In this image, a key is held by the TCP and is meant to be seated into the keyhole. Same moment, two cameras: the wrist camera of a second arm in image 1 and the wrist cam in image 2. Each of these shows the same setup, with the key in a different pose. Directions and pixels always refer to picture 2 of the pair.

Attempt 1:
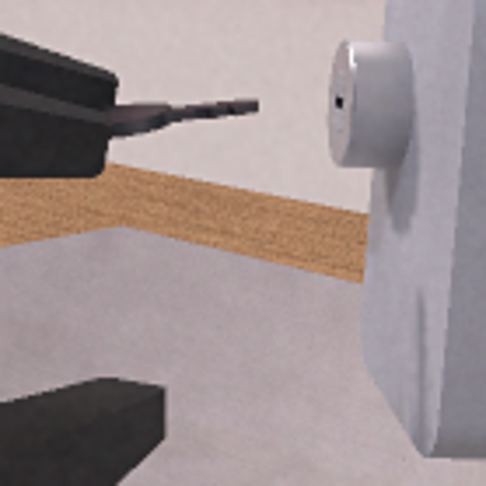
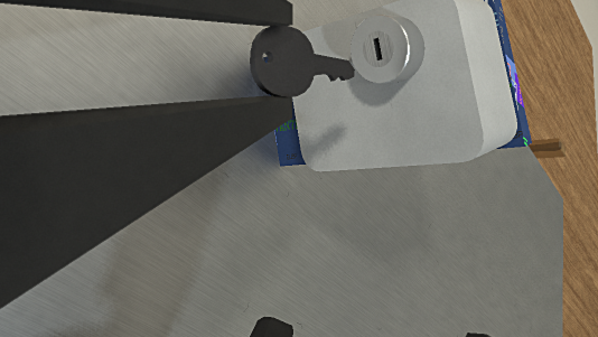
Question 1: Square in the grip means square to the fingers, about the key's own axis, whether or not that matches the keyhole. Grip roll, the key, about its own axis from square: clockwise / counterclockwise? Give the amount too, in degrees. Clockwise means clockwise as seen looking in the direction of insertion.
Counterclockwise, 9°
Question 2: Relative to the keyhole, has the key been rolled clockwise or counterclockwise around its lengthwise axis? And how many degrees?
Clockwise, 3°
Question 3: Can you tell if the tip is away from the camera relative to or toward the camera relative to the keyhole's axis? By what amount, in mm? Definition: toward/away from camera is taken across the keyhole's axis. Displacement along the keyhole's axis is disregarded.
Toward, 0.7 mm
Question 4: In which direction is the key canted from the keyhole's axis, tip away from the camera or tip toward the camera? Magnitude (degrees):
Toward, 13°
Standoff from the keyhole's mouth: 18.7 mm

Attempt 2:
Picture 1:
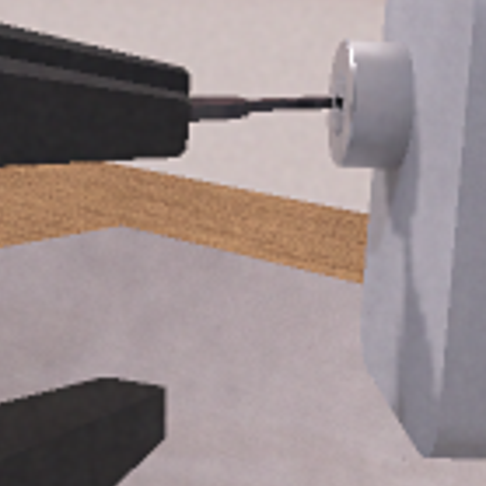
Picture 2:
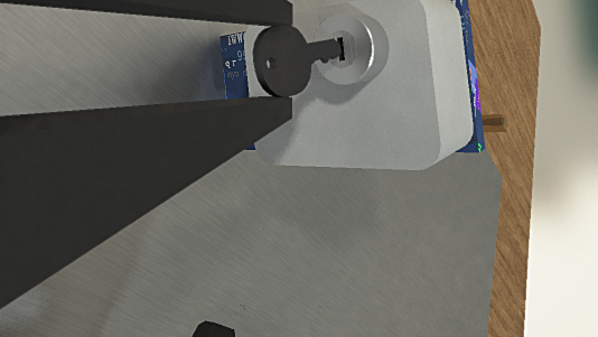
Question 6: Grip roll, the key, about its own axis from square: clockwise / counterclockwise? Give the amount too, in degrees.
Counterclockwise, 7°
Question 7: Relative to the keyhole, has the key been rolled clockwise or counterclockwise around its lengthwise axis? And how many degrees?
Counterclockwise, 1°
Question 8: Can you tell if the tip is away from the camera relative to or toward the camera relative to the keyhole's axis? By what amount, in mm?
0.0 mm
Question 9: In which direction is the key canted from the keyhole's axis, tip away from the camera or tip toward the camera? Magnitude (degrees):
Toward, 5°
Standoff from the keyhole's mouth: 1.6 mm

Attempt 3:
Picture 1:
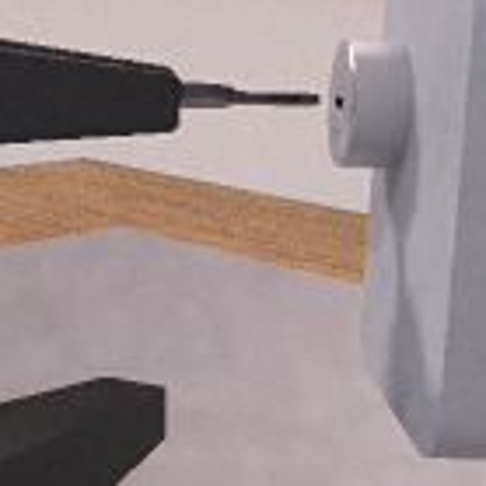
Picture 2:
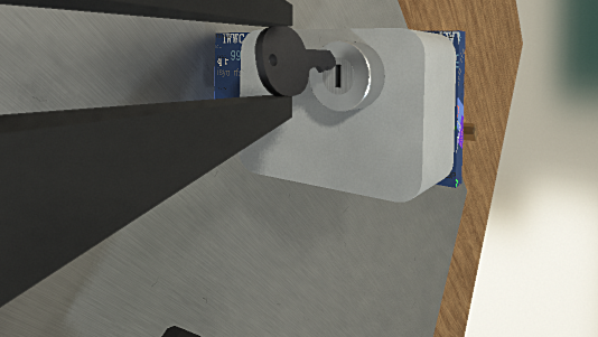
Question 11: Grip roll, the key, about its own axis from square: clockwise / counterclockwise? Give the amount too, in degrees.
Counterclockwise, 11°
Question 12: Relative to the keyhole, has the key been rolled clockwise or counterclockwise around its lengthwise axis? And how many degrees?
Counterclockwise, 12°
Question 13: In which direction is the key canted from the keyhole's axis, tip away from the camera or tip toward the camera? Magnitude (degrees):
Toward, 2°
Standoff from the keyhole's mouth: 3.6 mm

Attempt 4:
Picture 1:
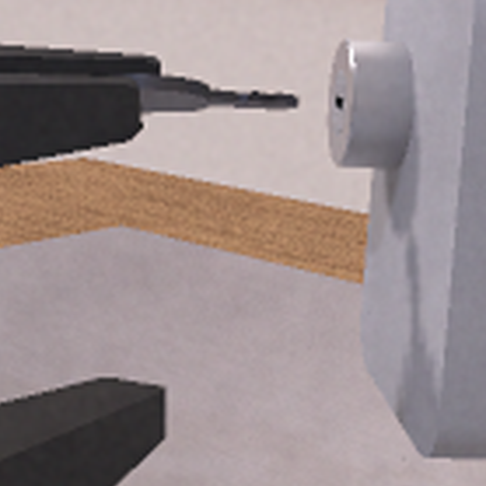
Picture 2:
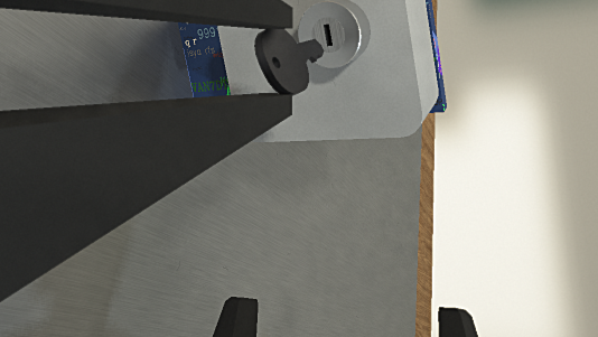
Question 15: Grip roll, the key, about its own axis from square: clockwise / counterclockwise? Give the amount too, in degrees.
Counterclockwise, 23°
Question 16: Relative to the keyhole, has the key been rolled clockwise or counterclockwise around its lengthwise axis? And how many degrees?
Counterclockwise, 17°
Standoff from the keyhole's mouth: 9.8 mm

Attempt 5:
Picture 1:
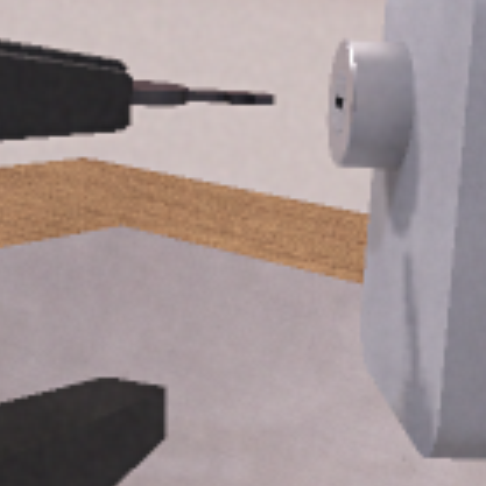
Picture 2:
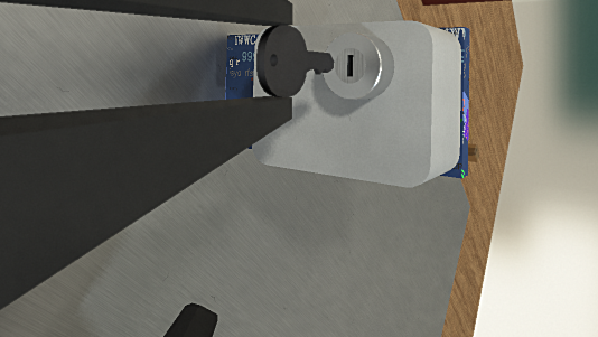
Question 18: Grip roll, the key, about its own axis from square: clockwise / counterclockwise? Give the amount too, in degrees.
0°
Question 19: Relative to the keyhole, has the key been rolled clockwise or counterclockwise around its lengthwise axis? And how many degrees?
0°
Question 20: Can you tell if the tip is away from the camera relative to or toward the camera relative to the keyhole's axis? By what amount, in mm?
Away, 0.1 mm
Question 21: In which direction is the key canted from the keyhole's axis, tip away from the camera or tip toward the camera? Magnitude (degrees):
0°
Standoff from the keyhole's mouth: 14.4 mm

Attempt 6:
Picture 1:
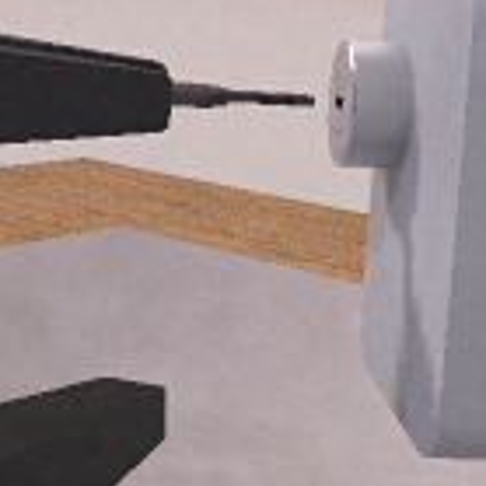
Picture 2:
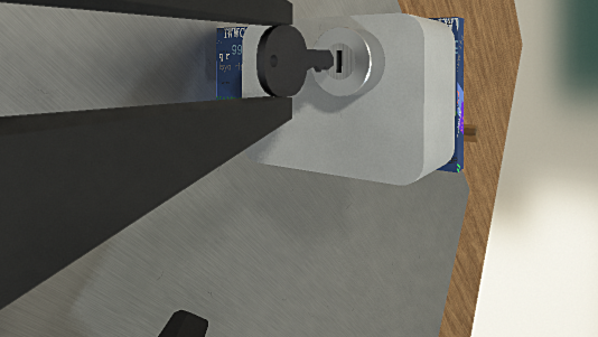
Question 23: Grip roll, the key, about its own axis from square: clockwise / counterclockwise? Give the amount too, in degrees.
0°
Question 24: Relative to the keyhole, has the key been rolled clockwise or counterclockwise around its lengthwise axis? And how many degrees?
0°
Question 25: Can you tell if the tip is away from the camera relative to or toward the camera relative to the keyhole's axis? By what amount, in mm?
0.0 mm
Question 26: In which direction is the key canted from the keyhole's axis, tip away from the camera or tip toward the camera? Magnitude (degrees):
0°
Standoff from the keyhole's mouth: 5.8 mm
